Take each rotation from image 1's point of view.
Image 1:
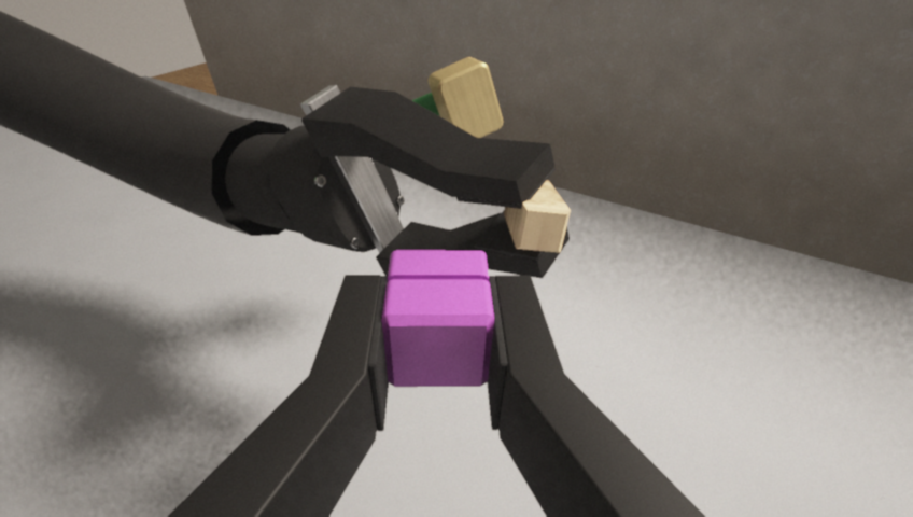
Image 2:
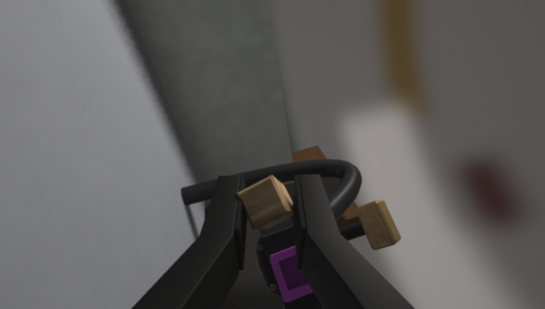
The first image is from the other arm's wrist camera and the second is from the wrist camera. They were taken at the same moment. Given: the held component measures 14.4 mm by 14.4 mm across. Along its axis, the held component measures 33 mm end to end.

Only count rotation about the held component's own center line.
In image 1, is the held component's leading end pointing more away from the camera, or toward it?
Toward
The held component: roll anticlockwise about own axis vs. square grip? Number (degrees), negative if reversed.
-25
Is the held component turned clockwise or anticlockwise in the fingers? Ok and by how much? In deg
Clockwise, 25°
